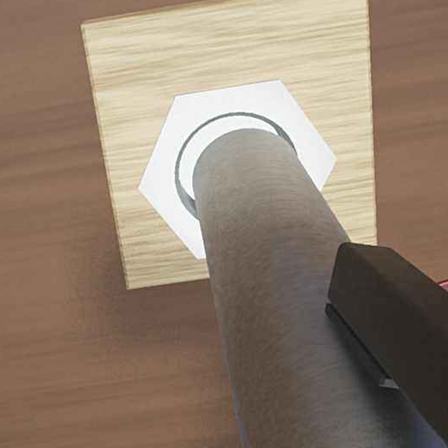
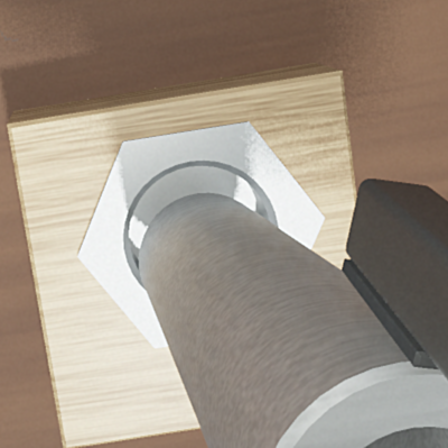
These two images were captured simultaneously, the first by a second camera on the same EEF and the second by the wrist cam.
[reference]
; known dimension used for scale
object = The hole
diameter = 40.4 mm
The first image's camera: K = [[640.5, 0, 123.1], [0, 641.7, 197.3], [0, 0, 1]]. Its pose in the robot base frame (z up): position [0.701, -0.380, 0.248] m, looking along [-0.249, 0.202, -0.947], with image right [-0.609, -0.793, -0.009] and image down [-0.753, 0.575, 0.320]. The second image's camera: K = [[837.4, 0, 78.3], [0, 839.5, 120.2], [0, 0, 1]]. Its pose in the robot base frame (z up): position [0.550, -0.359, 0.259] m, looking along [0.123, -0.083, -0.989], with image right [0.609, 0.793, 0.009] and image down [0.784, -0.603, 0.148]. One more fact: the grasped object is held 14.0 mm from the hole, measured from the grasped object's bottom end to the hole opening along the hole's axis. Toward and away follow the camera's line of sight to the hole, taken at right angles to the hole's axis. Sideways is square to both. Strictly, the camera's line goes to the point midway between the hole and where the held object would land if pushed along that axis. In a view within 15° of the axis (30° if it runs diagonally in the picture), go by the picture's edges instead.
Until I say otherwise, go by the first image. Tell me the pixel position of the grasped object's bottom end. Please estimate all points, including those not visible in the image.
[245, 179]

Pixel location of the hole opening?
[236, 173]

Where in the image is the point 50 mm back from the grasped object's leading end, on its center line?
[275, 253]

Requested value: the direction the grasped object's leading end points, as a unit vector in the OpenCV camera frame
[0.02, -0.42, 0.91]

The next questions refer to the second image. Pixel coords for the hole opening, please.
[200, 237]

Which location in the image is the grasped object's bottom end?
[205, 260]

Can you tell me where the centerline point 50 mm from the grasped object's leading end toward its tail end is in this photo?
[247, 311]

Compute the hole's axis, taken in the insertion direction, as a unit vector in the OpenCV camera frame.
[-0.01, -0.15, 0.99]

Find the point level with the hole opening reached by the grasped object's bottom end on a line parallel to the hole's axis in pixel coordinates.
[198, 244]

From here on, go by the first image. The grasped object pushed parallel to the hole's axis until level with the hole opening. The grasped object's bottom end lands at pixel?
[239, 167]

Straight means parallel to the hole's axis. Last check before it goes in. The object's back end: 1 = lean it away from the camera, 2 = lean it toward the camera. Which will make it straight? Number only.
2

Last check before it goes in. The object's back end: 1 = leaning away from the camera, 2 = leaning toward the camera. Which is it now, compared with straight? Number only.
1

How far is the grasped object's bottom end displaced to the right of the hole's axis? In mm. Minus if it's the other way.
1.7

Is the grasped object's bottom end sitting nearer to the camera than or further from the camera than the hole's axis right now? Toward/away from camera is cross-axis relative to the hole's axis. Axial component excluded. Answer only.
Nearer

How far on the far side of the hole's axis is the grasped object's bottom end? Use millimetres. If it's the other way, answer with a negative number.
-1.4

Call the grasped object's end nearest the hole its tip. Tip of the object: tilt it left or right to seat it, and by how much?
Left by 4°

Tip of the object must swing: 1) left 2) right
1
